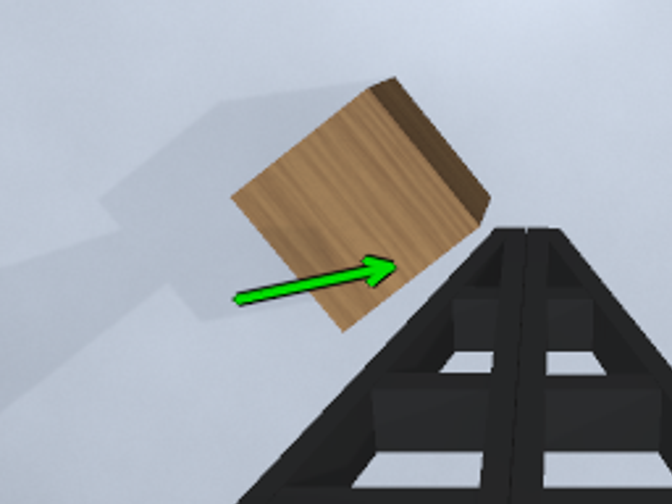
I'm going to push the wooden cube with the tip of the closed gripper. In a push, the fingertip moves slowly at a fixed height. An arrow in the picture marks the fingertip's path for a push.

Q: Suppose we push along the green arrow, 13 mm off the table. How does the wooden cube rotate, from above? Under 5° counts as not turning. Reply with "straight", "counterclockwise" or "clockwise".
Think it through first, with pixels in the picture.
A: The push goes from (238, 299) to (389, 266).
In the picture, it goes mostly right.
The center of mass is at (370, 197).
The push's line passes below the center of mass.
Pushing right, below the center of mass, turns it counterclockwise.
Answer: counterclockwise
